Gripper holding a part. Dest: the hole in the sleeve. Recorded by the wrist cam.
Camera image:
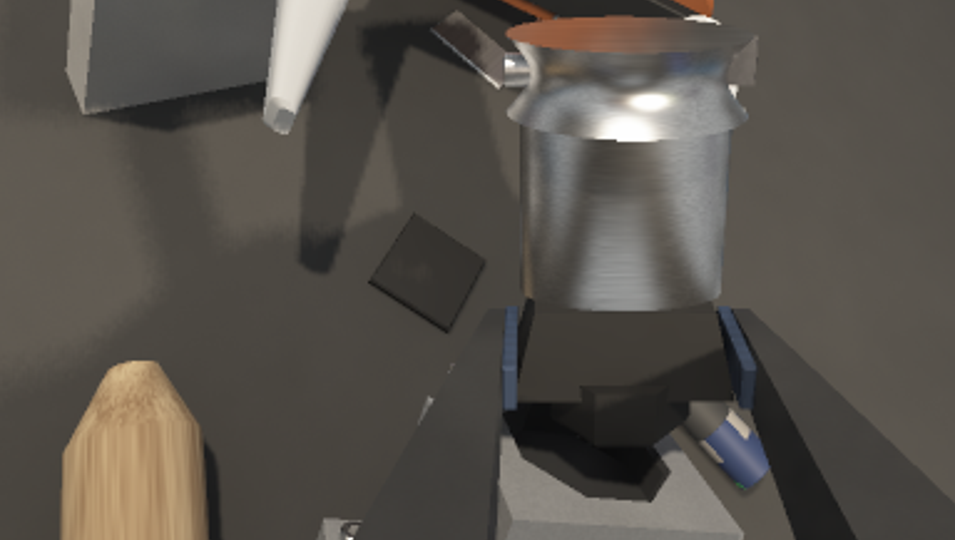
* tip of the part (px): [617, 403]
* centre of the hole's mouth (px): [586, 442]
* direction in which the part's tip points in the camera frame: [0.00, 0.96, 0.27]
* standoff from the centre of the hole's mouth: 7 mm
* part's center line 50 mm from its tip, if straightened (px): [709, 152]
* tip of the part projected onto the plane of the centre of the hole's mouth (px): [604, 437]

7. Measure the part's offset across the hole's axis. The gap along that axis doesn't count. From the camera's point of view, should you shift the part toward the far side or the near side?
The near side

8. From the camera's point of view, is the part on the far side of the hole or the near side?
The far side

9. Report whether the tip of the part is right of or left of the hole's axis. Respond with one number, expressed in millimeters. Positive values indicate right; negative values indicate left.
+3

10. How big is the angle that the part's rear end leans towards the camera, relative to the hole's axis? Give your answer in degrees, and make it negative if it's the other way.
+11

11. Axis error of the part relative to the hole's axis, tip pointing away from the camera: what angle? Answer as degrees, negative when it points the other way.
+11

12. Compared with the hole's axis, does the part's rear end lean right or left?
left

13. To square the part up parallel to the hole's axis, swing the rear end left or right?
right
